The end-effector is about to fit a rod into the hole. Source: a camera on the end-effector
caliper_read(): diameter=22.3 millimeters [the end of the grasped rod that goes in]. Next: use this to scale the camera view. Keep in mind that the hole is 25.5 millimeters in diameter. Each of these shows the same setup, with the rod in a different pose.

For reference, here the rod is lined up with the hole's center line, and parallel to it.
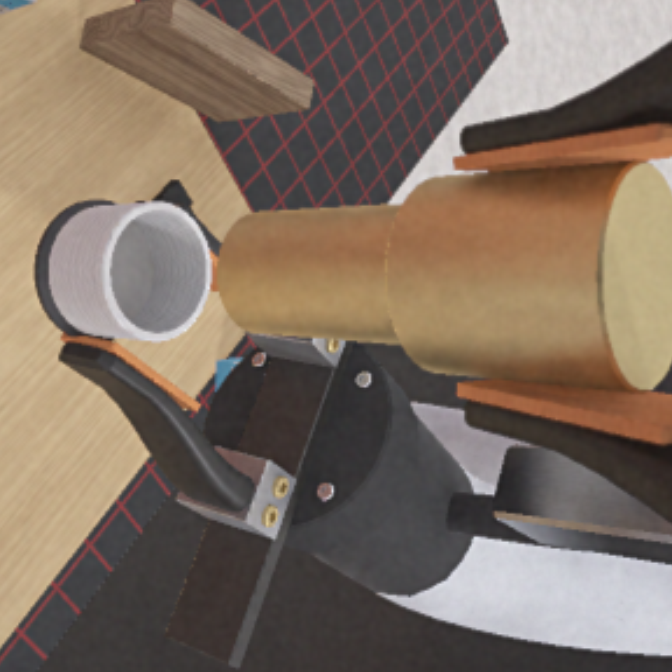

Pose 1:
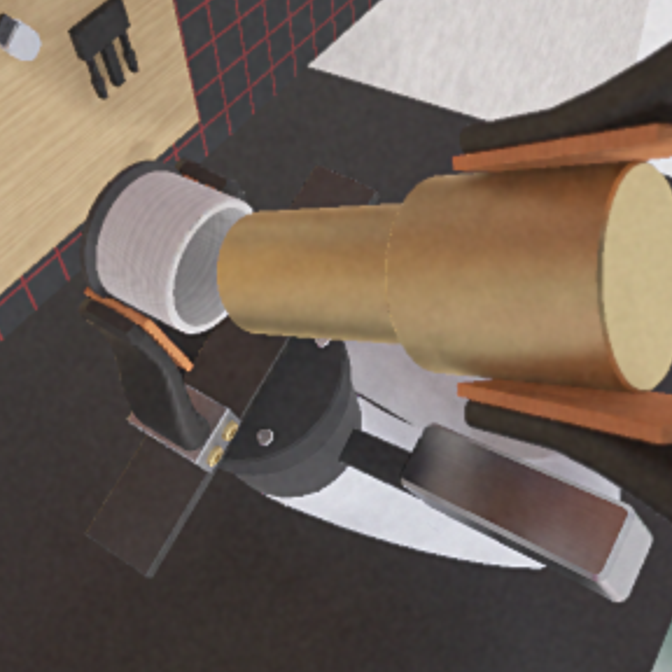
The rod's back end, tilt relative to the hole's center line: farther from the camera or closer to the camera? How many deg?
17° closer

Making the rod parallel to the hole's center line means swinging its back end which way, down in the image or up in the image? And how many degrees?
16° down

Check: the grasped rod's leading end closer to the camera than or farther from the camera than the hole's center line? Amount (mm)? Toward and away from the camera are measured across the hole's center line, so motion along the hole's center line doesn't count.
9.3 mm closer

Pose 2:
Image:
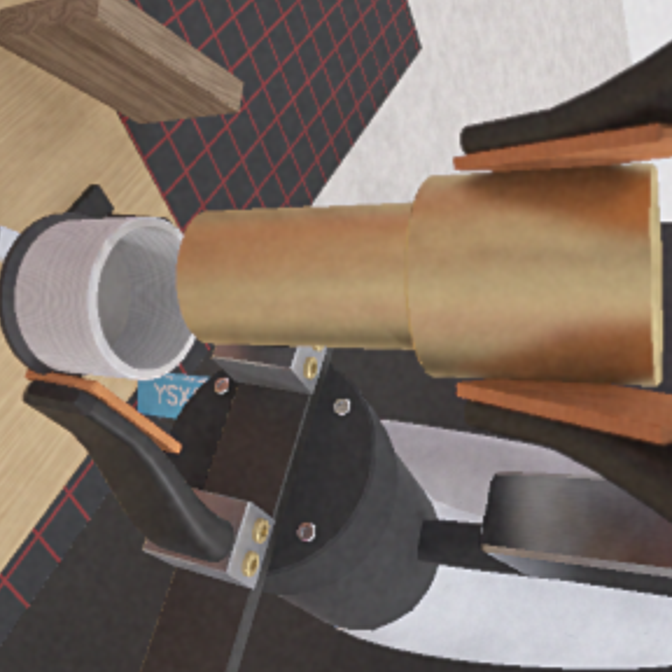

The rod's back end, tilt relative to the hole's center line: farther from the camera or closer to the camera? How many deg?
11° farther

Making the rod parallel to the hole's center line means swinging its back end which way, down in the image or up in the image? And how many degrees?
1° down

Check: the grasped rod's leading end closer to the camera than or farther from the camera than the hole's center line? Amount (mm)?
1.0 mm farther

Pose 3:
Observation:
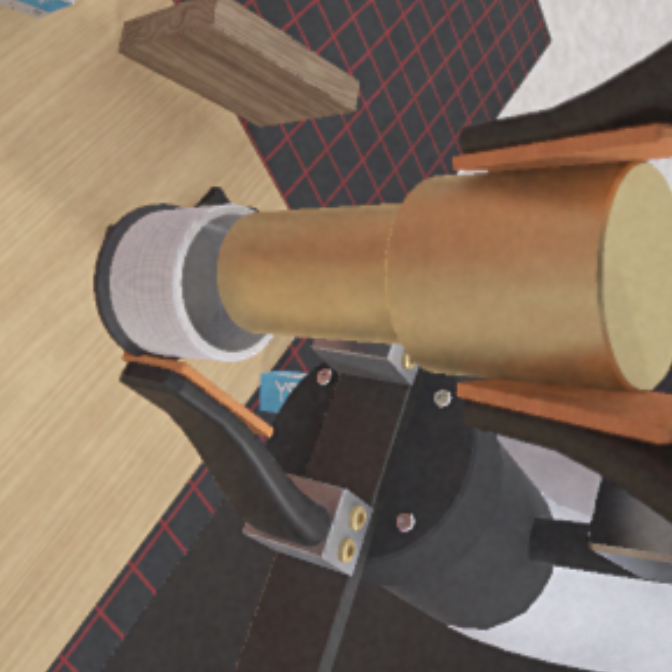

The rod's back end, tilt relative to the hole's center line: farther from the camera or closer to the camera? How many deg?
2° farther

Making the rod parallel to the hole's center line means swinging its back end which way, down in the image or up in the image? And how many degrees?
1° up

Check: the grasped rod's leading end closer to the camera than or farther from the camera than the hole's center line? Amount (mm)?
3.0 mm farther

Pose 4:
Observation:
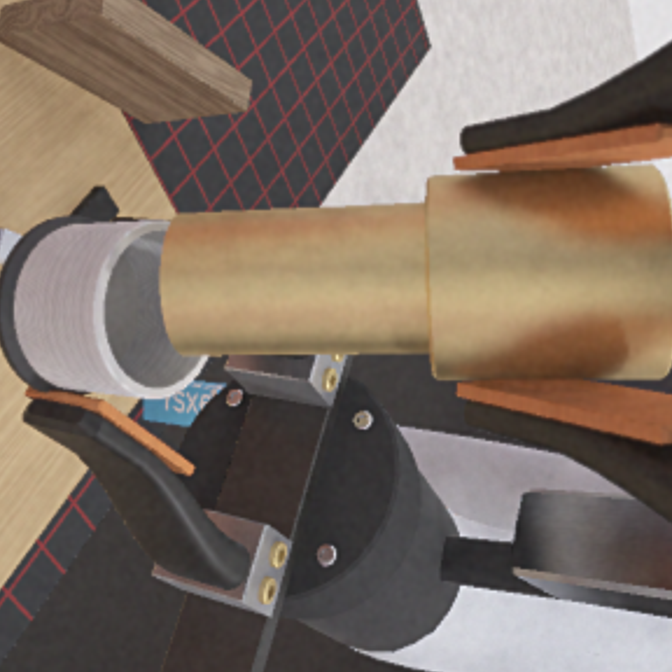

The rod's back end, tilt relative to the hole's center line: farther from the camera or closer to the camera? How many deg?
23° farther

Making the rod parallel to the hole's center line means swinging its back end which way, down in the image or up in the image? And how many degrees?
2° down

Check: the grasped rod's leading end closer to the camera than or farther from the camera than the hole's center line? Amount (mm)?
0.7 mm closer

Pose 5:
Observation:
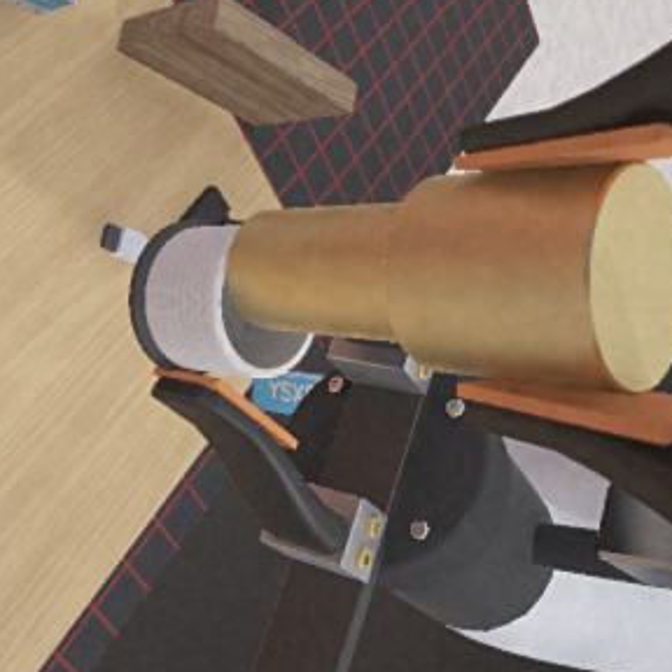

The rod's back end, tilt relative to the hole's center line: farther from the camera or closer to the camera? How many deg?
3° closer

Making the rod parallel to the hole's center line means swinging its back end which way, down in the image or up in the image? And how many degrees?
1° up

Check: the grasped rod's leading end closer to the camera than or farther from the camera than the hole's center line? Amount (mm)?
0.5 mm closer

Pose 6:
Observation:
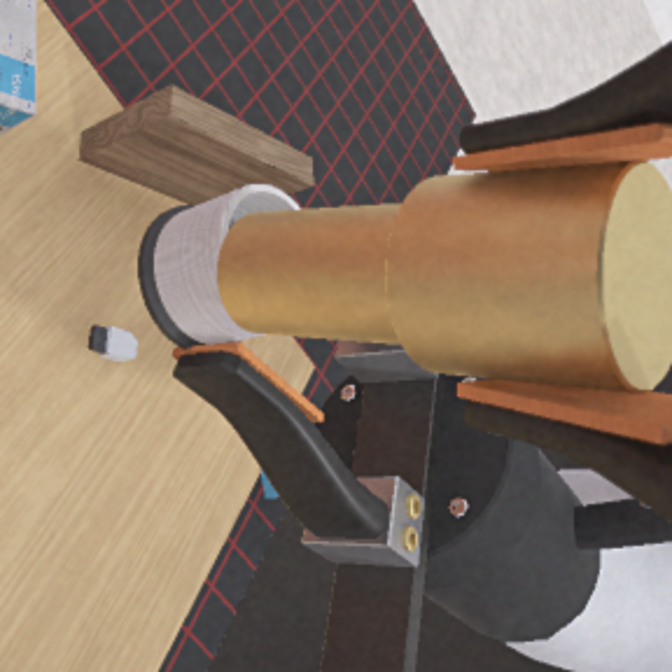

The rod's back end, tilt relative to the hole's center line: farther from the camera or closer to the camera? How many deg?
4° closer

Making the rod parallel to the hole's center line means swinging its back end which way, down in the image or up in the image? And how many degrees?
13° up

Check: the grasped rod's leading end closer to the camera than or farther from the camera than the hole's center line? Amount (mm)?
8.8 mm closer

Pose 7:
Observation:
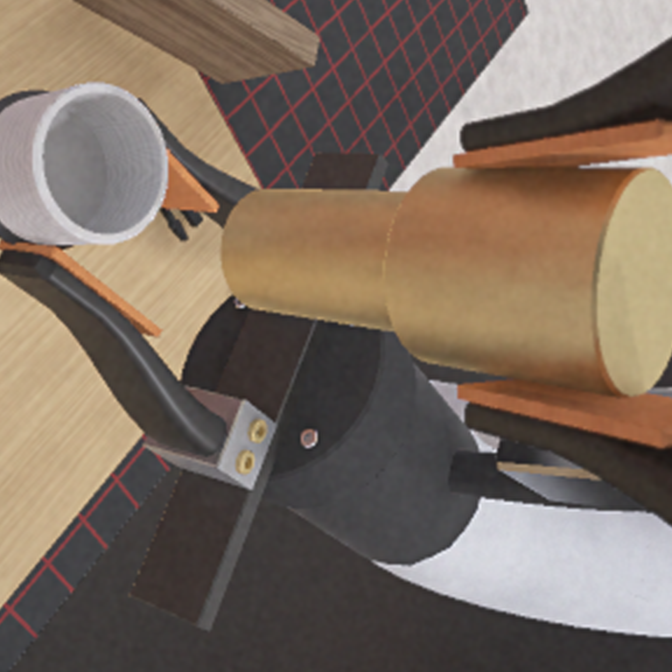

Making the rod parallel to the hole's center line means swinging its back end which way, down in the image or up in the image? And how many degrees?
4° up

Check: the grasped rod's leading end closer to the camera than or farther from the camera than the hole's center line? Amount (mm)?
21.4 mm farther
